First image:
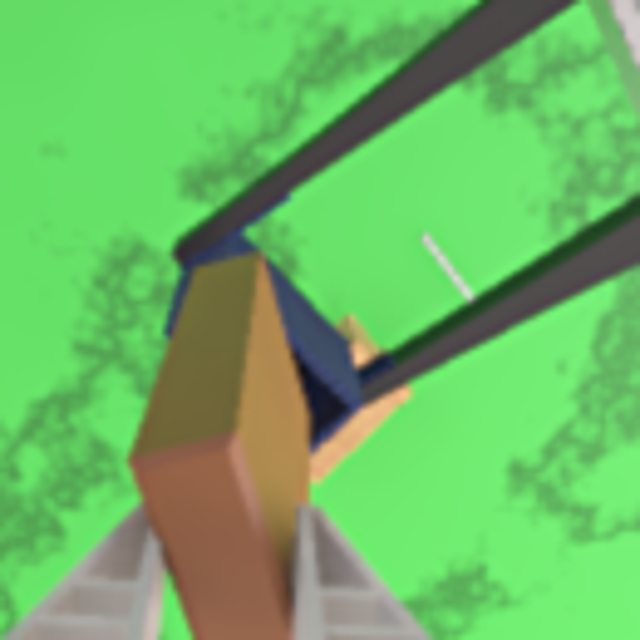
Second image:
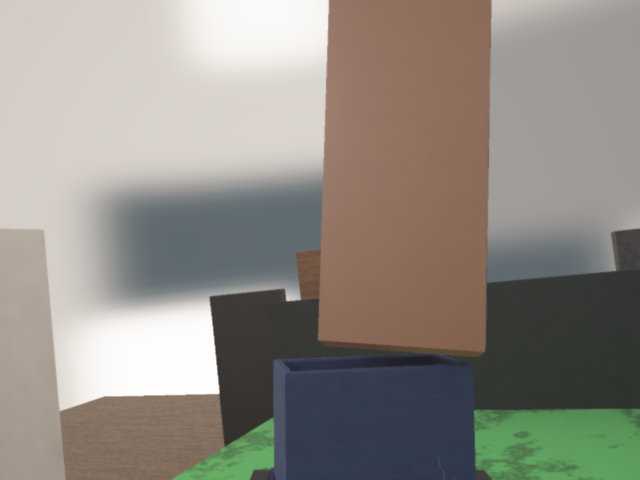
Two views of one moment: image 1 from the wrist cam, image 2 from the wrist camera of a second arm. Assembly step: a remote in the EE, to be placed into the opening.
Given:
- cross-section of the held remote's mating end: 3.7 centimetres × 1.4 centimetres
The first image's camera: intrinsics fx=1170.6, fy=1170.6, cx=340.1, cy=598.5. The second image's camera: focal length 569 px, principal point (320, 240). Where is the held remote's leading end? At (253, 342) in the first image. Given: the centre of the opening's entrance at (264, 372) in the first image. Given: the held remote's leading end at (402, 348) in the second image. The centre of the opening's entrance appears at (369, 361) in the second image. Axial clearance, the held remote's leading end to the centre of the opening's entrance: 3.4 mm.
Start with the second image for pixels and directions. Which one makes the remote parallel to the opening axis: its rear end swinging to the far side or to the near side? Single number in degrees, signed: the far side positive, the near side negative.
0
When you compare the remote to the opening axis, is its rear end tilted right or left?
Right
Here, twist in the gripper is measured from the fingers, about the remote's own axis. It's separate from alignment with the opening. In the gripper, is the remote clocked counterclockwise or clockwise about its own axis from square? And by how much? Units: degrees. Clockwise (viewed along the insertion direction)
Counterclockwise, 19°
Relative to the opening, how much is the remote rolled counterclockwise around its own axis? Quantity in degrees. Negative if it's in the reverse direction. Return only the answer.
-29
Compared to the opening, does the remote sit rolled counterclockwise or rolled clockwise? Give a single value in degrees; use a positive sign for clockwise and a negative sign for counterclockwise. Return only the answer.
+29
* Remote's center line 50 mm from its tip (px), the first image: (245, 416)
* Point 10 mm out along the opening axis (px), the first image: (264, 387)
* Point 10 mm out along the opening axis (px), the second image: (368, 319)
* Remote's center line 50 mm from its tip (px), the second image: (407, 135)
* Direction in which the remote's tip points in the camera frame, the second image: [-0.03, 1.00, -0.05]
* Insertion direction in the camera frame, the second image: [0.01, 1.00, -0.06]
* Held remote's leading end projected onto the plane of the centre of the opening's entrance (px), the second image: (402, 362)
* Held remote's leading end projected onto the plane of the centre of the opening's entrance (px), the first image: (254, 338)
